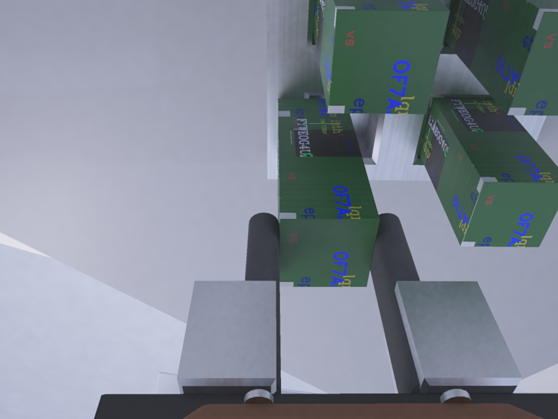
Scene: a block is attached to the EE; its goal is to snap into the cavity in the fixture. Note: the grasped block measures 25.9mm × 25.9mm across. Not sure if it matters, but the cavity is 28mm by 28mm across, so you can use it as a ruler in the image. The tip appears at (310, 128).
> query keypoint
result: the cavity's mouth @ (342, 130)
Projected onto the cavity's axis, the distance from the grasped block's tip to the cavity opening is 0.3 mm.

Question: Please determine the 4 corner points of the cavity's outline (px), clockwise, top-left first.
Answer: (309, 97), (382, 98), (372, 160), (305, 159)

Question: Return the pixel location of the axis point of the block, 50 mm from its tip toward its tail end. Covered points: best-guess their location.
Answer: (319, 206)

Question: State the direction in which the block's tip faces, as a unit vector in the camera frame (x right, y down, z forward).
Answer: [-0.01, -0.62, 0.78]

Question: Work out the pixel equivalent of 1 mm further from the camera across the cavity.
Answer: 2.2

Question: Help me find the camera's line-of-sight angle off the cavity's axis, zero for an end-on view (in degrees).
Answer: 30 deg

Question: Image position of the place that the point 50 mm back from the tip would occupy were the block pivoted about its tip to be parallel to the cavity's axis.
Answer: (318, 206)

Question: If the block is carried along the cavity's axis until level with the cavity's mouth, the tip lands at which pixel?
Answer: (310, 128)

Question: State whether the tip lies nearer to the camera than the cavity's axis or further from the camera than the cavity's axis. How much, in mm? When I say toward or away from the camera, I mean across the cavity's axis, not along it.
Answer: Nearer, 4 mm

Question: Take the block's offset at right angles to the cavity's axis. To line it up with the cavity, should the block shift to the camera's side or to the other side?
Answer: the other side

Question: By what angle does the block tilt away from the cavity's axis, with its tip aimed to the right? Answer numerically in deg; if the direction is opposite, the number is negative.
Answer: -1

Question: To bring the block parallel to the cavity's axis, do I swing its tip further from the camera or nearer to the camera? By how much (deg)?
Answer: 0 deg

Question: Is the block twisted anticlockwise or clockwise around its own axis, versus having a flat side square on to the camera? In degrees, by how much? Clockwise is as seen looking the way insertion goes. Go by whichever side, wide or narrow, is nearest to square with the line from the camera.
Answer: Clockwise, 9 deg

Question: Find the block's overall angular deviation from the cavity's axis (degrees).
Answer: 1 deg
